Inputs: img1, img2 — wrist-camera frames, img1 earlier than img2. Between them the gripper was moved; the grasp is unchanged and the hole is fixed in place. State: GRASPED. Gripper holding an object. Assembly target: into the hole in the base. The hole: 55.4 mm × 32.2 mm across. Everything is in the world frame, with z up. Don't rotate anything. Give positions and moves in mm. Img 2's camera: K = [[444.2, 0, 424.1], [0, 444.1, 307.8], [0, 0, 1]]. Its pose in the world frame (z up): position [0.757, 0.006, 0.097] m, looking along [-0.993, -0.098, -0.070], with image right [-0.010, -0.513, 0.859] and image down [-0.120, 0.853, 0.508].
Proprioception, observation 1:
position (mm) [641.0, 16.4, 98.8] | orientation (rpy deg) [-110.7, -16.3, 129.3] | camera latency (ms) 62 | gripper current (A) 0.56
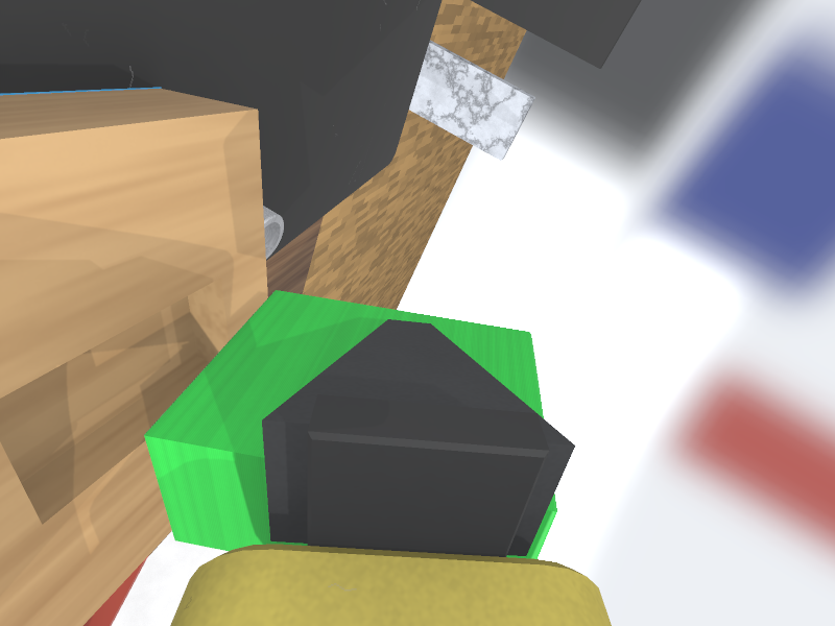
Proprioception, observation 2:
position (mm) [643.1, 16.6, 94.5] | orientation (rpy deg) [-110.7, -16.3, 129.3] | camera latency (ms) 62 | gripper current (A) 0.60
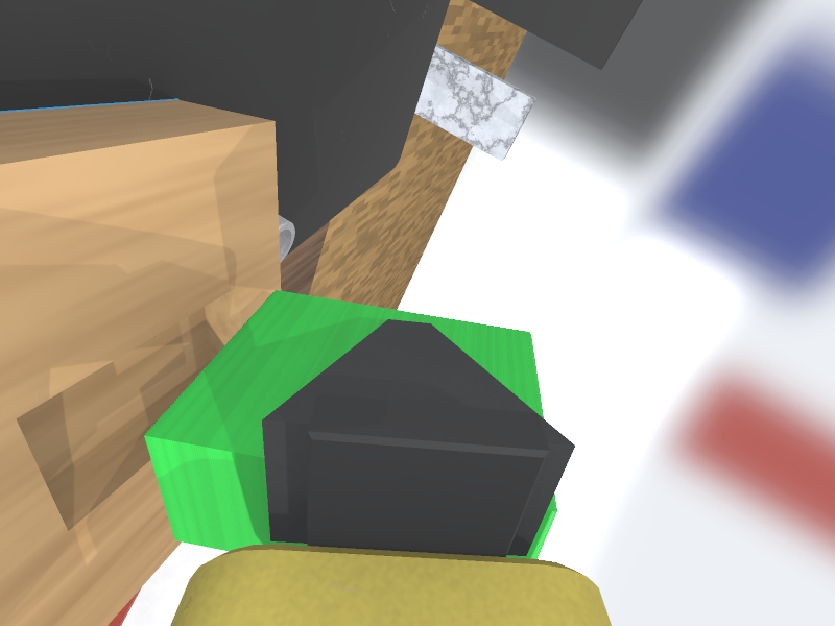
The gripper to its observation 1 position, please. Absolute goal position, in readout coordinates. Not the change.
[641.0, 16.4, 98.8]

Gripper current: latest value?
0.60 A

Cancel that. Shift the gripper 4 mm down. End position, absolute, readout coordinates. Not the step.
[643.1, 16.6, 90.5]
